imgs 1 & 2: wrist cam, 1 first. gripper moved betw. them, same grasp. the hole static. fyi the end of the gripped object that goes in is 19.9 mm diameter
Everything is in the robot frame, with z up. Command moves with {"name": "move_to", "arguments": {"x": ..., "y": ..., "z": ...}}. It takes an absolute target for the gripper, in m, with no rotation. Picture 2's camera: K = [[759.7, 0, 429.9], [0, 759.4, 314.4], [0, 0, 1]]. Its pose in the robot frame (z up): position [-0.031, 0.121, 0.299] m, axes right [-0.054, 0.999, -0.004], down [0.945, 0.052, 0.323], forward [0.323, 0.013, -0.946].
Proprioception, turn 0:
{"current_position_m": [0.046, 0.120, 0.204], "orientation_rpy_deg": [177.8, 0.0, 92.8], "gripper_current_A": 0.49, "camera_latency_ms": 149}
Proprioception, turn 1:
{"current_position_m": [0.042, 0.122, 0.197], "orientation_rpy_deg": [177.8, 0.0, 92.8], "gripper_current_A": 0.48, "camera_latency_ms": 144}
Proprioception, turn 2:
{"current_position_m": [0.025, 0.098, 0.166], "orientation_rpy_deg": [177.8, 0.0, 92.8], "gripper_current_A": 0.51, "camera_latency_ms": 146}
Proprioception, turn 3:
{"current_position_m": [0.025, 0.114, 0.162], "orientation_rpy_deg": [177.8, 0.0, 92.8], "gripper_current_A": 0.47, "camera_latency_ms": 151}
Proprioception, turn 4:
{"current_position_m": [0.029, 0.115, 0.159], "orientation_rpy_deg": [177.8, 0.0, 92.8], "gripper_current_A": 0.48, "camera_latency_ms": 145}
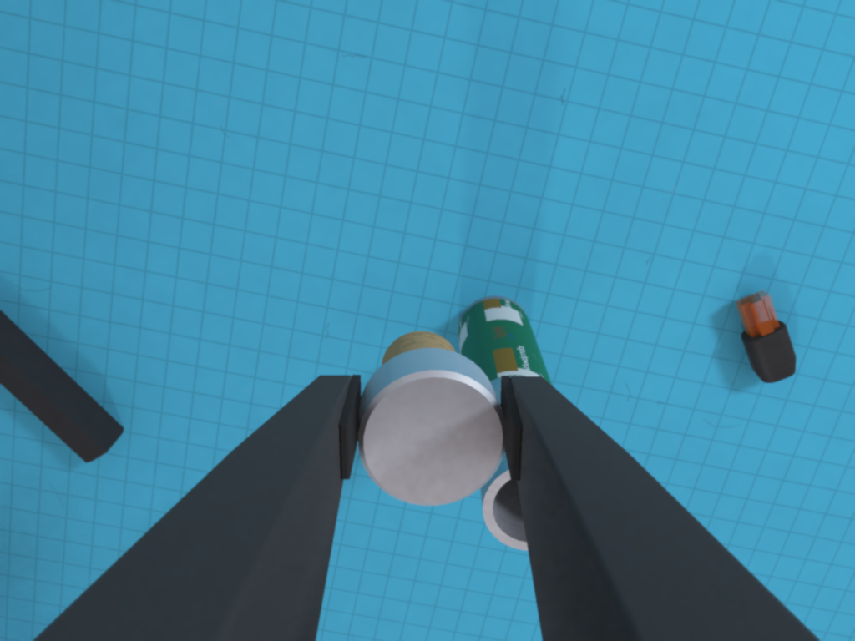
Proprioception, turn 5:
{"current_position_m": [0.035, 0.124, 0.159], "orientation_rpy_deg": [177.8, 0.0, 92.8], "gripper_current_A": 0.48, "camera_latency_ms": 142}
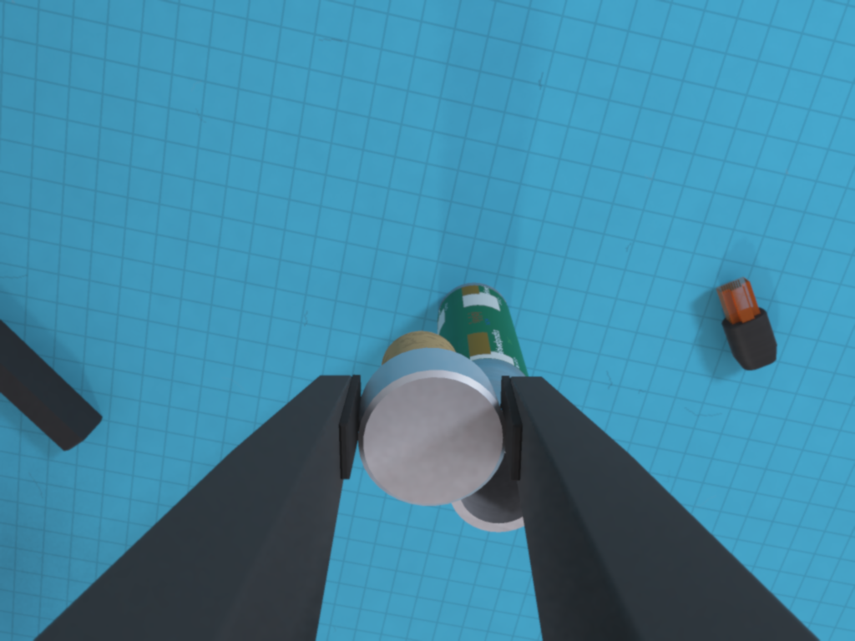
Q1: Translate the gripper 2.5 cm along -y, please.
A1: {"name": "move_to", "arguments": {"x": 0.035, "y": 0.099, "z": 0.159}}
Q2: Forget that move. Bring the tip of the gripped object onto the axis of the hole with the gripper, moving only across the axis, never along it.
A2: {"name": "move_to", "arguments": {"x": 0.068, "y": 0.146, "z": 0.159}}
